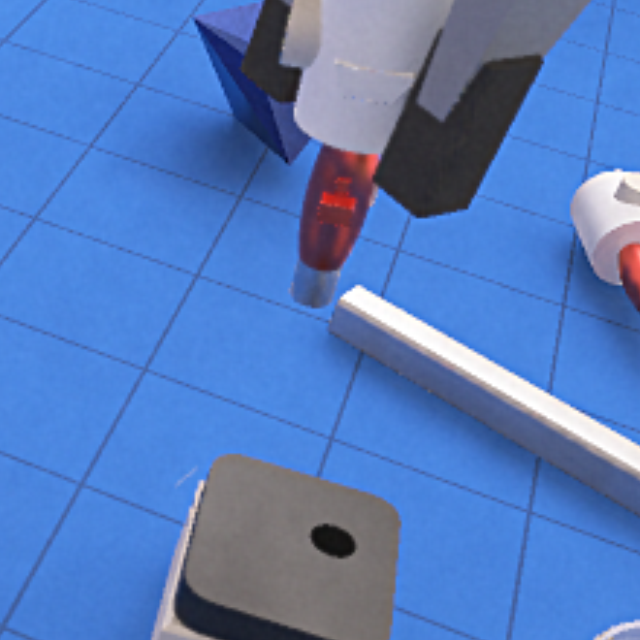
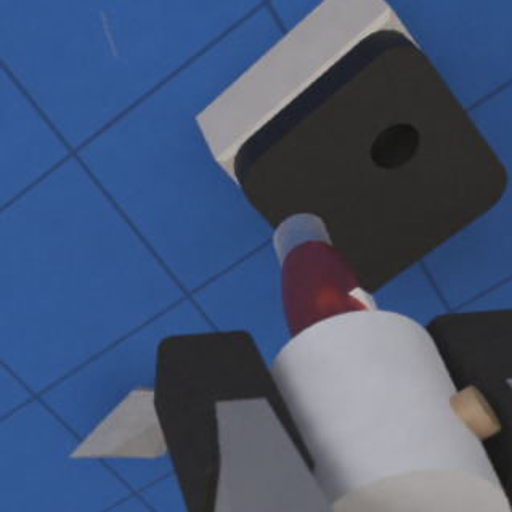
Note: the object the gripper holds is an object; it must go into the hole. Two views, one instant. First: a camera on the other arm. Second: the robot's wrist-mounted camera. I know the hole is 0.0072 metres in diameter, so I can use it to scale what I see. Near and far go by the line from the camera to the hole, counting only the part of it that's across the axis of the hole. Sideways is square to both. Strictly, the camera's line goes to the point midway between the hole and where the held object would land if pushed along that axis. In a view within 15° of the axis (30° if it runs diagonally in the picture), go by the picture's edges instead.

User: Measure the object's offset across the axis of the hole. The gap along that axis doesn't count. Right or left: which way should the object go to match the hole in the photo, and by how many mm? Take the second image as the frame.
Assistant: Right, 23.1 mm

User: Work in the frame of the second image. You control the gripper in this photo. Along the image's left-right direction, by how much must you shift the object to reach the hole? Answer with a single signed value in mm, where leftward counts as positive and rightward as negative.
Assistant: -23.1 mm

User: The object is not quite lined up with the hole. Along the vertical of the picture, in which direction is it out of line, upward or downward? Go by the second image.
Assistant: Upward

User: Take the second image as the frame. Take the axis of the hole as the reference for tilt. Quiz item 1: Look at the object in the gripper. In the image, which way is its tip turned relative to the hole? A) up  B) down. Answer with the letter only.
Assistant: A

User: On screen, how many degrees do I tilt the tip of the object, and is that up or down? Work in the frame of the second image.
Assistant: 4°, down

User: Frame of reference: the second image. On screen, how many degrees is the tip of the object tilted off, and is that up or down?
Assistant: 4°, up

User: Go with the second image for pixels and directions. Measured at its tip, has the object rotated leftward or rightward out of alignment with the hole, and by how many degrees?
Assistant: Rightward, 3°

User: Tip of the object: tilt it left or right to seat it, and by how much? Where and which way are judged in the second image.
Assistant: Left by 3°
